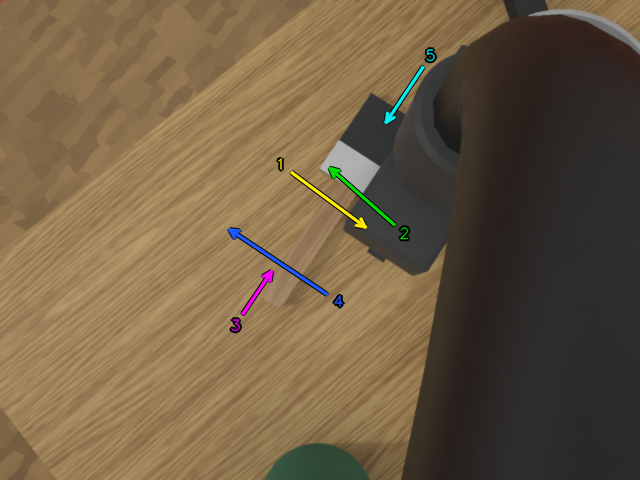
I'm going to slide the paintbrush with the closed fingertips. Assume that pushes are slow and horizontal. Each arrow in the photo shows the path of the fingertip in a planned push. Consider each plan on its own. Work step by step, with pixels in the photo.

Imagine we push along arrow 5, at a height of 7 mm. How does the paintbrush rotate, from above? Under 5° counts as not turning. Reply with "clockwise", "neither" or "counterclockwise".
Center of mass: (348, 185)
Path: (422, 67) to (386, 122)
Looking along the push, its line passes 3 mm right of the center of mass.
That leaves almost no lever to turn it.
Answer: neither

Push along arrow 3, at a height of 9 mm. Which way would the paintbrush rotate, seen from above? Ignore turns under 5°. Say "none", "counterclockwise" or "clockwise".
Center of mass: (348, 185)
Path: (243, 313) to (271, 271)
Looking along the push, its line passes 12 mm left of the center of mass.
The fingertip meets that side 59° from head-on, so it slides along it, and the force ends up near the center of mass.
Answer: none
